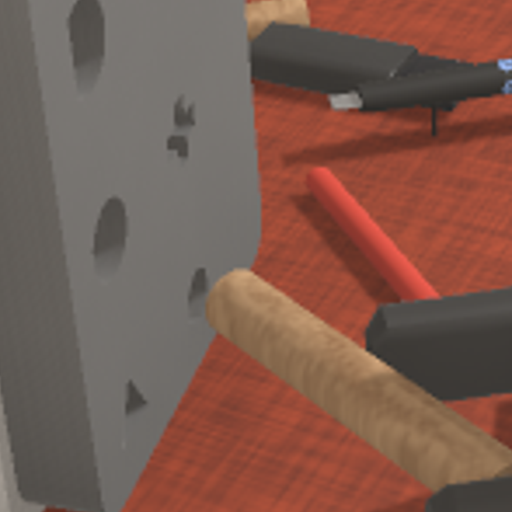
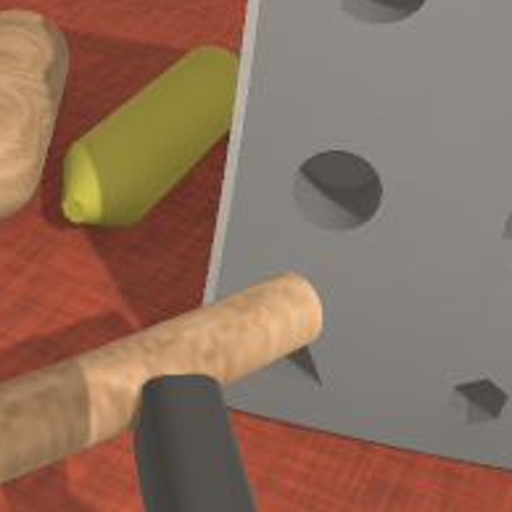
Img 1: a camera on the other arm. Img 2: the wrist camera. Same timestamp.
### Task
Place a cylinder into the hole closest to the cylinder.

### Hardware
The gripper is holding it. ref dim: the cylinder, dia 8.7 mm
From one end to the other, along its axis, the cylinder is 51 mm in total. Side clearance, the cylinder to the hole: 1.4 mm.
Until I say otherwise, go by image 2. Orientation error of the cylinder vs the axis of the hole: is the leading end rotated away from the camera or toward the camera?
Away
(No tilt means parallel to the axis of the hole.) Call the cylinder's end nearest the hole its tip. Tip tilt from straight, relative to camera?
4° away from the camera.
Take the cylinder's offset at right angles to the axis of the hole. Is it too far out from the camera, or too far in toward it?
Too far out from the camera, 6 mm.
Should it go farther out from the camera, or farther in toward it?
Farther in toward the camera, 6 mm.
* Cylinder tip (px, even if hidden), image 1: (230, 298)
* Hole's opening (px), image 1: (110, 239)
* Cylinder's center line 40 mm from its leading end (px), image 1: (435, 445)
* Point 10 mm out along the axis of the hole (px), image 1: (182, 249)
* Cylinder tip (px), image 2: (297, 306)
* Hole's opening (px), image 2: (336, 191)
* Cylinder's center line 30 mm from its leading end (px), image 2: (75, 404)
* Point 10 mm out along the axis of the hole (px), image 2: (328, 235)
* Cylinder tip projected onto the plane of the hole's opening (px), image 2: (316, 227)
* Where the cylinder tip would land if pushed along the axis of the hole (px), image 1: (110, 282)
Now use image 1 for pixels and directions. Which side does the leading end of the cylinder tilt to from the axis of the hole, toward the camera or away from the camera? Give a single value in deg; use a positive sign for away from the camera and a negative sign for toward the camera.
31
